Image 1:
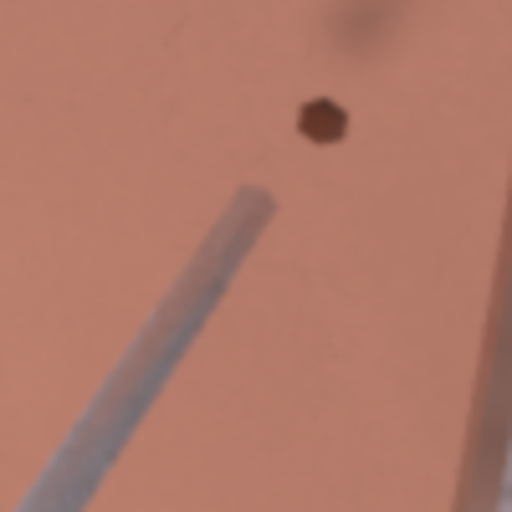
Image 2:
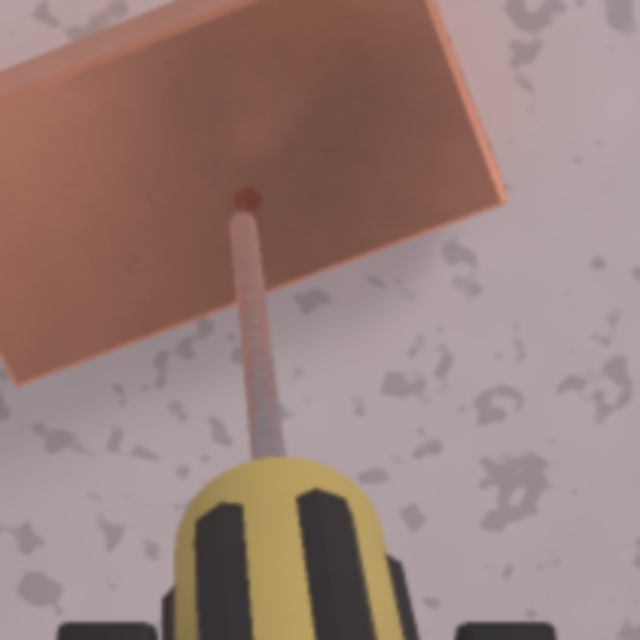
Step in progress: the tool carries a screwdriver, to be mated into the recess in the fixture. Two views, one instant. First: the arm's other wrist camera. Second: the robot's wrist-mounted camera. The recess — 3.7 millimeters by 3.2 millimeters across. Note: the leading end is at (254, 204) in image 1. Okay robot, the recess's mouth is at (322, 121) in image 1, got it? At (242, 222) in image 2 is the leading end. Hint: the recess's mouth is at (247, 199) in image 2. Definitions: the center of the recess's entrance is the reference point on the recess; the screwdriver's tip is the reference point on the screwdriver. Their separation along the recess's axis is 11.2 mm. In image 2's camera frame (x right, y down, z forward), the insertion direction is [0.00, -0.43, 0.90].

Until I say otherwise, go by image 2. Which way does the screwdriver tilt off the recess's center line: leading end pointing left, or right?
left
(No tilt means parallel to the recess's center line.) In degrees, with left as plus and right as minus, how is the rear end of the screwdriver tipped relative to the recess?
-4°
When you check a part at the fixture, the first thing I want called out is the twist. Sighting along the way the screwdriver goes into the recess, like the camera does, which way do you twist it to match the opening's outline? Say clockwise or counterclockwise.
counterclockwise
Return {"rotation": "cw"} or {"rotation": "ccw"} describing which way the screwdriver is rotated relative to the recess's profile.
{"rotation": "cw"}
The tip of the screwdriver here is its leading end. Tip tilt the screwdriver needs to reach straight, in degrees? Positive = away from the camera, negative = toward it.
-2°
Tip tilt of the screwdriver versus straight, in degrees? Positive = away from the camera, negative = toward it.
+2°
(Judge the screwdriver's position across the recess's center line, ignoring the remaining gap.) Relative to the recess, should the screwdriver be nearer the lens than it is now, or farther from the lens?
Farther
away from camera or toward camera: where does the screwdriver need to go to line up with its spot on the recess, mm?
away from camera, 1.0 mm
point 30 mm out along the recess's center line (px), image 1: (175, 370)
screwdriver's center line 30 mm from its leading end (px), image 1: (97, 438)
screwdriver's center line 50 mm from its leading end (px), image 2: (260, 382)
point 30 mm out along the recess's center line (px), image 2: (240, 287)
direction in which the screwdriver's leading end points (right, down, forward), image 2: [-0.07, -0.40, 0.91]
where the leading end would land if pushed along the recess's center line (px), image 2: (245, 192)
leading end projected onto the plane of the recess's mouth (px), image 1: (306, 117)
